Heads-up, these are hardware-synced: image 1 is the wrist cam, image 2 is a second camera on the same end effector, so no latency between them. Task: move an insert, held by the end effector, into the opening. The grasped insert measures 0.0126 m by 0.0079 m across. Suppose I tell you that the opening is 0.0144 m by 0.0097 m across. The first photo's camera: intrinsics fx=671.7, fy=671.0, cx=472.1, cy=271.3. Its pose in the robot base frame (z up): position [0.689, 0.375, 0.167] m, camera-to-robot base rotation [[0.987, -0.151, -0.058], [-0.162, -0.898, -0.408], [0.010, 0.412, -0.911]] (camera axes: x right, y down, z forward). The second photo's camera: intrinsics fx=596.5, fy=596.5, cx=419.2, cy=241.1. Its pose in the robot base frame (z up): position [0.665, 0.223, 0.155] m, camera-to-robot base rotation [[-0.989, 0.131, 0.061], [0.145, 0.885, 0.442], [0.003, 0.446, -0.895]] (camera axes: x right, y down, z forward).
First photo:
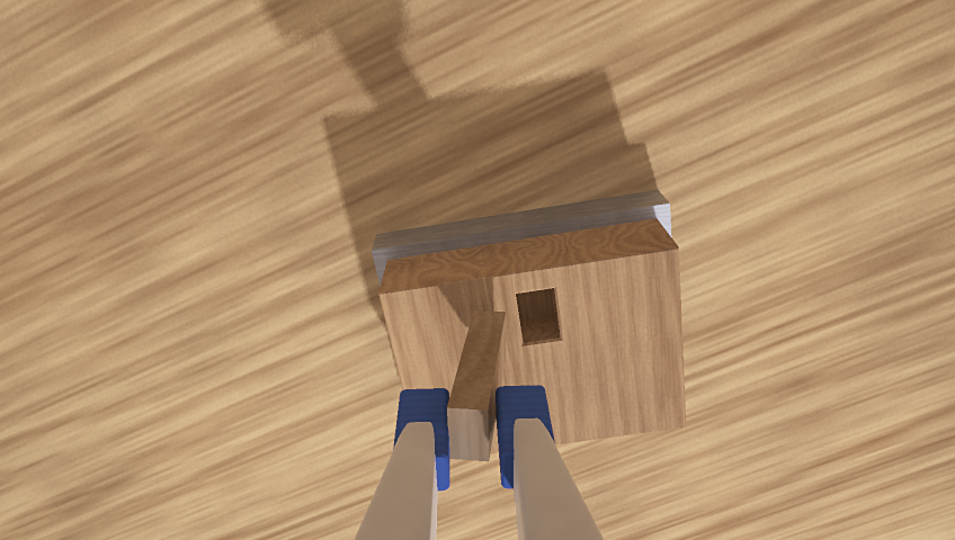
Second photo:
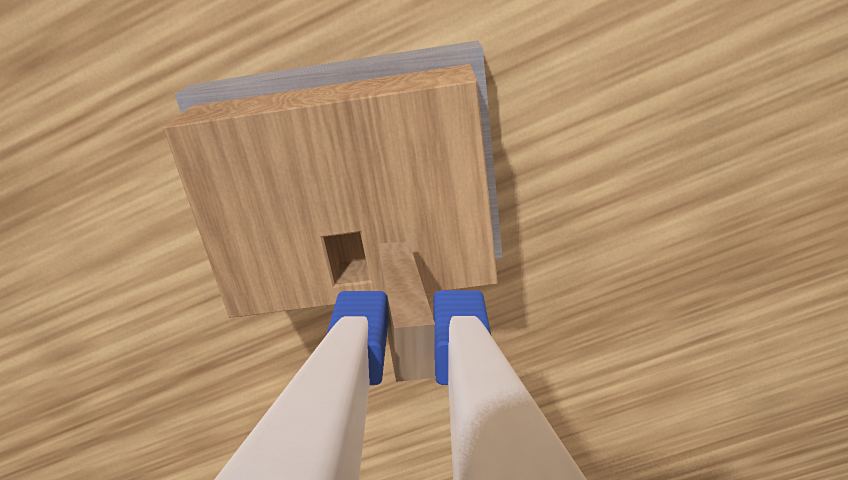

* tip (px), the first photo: (490,333)
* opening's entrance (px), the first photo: (538,317)
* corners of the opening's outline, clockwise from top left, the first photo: (515,294), (554,288), (560,338), (523,344)
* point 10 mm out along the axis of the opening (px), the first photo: (542,336)
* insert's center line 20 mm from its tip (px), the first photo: (479,380)
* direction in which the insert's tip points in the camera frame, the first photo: [0.13, -0.44, 0.89]
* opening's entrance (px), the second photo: (347,260)
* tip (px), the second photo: (393,265)
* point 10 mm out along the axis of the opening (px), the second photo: (342,279)
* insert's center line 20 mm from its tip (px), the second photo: (403,305)
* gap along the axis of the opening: 5.4 mm
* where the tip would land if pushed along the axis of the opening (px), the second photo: (394,255)
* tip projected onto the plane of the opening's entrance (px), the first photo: (489,323)

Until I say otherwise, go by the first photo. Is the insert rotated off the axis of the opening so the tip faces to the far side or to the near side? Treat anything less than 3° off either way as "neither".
neither

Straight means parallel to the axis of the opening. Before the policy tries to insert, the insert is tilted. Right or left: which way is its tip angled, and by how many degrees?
Right, 8 degrees

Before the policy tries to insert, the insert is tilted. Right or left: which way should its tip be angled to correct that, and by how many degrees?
Left, 8 degrees

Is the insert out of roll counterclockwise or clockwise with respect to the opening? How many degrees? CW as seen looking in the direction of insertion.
8° clockwise

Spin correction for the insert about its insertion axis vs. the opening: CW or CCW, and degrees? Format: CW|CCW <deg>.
CCW 8

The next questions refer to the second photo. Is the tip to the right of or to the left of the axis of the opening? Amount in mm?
12.0 mm right
